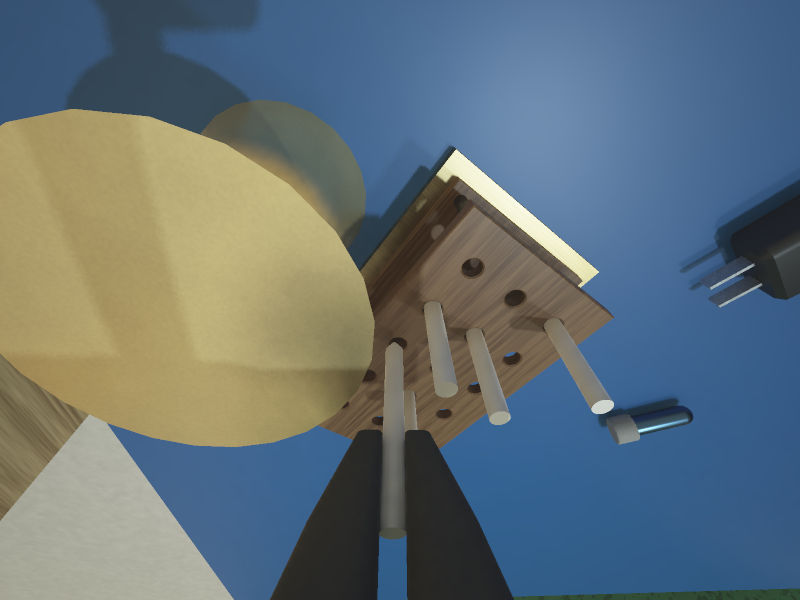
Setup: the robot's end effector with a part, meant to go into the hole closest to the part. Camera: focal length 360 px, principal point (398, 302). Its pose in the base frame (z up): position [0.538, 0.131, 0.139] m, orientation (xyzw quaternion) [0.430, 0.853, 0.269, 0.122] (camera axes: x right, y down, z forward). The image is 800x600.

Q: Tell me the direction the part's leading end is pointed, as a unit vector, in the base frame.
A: [-0.03, 0.00, -1.00]

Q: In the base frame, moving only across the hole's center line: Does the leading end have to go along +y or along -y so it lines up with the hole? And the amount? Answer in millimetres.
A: 2.9 mm +y

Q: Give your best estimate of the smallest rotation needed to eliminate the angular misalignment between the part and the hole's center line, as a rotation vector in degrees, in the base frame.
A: [0, -2, 0]

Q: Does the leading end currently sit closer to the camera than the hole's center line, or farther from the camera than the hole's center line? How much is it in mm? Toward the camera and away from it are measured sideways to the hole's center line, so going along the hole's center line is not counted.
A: 3.1 mm closer

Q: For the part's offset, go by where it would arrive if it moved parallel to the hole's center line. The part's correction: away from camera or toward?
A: Away from the camera.

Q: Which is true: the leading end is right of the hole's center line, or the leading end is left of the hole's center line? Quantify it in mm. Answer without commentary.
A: 1.3 mm left

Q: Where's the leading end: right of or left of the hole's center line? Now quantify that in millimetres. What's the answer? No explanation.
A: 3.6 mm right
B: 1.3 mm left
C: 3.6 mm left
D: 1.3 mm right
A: B

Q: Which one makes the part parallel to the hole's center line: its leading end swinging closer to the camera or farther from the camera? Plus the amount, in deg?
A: 1° farther
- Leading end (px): (394, 343)
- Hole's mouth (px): (397, 345)
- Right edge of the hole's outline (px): (406, 345)
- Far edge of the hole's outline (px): (398, 352)
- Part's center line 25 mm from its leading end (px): (393, 398)
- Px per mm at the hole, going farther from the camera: 2.0
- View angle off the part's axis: 42°
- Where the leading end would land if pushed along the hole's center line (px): (394, 339)
